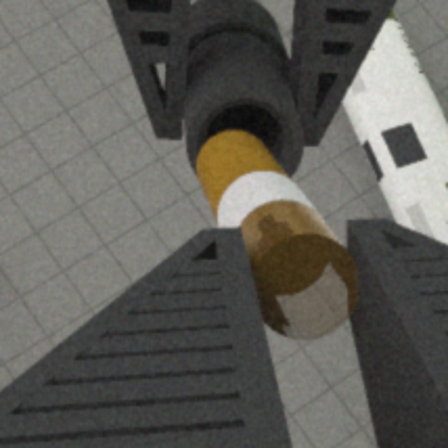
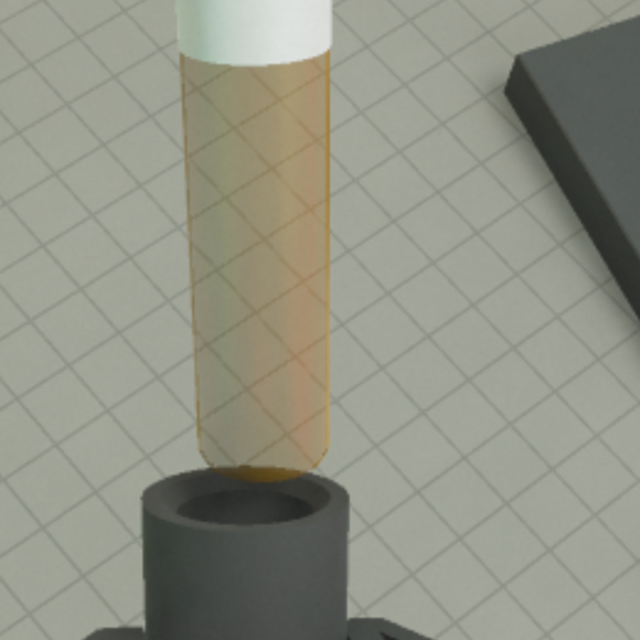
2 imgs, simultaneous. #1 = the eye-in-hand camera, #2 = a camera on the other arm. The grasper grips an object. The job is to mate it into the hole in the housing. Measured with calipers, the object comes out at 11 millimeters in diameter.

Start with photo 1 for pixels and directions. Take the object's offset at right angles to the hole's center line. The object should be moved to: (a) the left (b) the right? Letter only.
b
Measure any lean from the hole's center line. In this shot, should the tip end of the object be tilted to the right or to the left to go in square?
It should be tilted to the right.
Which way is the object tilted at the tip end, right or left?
Left
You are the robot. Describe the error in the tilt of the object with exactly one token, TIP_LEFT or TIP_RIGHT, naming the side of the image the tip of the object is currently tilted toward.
TIP_LEFT
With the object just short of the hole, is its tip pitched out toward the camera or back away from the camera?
Back away from the camera
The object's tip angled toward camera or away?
away
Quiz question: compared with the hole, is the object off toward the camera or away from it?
Away from it
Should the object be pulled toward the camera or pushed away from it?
pulled
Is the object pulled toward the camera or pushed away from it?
pushed
